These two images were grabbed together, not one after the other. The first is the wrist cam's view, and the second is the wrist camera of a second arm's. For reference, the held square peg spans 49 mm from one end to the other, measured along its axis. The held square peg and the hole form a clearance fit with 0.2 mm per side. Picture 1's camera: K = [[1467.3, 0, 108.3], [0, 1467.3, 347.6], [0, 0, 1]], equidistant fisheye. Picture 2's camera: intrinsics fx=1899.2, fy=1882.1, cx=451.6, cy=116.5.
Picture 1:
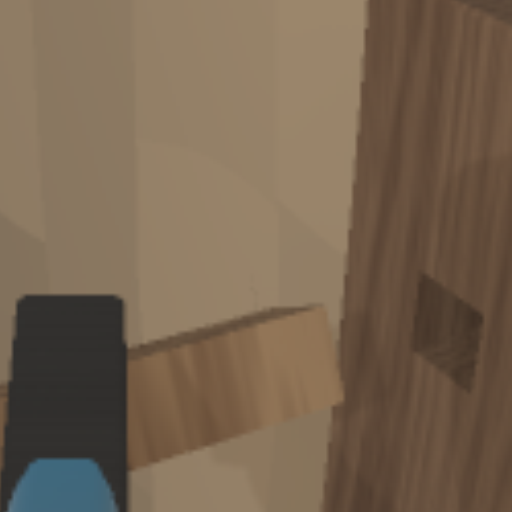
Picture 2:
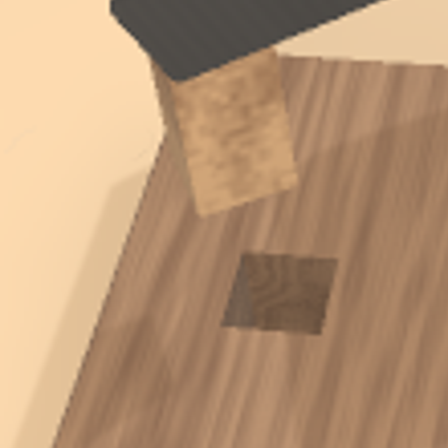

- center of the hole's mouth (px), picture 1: (446, 332)
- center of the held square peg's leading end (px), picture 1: (308, 353)
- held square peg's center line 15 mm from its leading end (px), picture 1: (201, 385)
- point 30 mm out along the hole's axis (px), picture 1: (249, 409)
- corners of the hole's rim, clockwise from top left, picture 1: (420, 270), (484, 315), (471, 394), (410, 348)
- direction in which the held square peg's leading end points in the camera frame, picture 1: [0.88, -0.24, 0.41]
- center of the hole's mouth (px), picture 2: (280, 292)
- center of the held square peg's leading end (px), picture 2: (233, 169)
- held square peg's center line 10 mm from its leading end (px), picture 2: (220, 102)
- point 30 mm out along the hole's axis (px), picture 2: (251, 110)
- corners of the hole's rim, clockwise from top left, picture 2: (242, 251), (339, 259), (320, 335), (220, 326)
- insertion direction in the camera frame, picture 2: [0.04, 0.72, 0.69]
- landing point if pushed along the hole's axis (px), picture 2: (252, 280)
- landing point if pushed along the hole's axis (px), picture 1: (427, 308)
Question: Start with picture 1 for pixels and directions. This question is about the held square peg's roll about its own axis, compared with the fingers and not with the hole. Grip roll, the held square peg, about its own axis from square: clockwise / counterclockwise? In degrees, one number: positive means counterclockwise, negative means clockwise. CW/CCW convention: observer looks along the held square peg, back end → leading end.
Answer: 31
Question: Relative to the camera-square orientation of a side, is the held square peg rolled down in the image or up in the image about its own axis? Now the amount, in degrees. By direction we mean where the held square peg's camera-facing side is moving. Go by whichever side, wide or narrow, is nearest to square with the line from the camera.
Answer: down, 9 degrees
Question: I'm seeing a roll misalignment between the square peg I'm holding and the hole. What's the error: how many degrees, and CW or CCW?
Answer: 31° CCW
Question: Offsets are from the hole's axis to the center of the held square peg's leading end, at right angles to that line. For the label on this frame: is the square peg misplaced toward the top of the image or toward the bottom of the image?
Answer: Top
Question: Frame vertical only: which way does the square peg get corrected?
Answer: Toward the bottom
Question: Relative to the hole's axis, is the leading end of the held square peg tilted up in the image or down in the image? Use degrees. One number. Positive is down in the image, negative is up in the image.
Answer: 3
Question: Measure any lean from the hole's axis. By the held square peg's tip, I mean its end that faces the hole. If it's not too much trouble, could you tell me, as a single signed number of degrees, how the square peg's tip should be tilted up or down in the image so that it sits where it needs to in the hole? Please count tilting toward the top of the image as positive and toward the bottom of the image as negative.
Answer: +3°
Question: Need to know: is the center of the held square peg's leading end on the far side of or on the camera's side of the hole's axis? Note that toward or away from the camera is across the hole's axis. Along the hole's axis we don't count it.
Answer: far side
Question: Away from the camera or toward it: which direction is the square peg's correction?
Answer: Toward the camera.
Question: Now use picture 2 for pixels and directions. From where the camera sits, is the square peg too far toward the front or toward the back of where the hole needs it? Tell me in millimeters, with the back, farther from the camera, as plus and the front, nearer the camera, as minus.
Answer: +2.7 mm
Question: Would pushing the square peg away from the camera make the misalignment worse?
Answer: Yes
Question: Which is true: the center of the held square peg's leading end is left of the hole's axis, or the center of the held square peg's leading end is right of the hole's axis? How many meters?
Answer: left, 0.0030 m
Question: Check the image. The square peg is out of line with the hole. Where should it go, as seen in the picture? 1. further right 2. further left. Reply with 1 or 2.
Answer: 1
